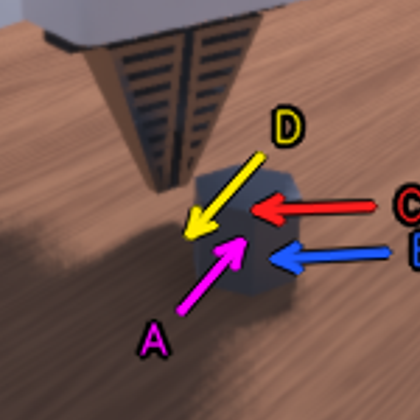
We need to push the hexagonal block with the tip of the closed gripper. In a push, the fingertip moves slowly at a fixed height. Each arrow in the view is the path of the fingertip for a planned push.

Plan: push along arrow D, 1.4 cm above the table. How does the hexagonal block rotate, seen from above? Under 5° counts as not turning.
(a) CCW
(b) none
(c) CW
a
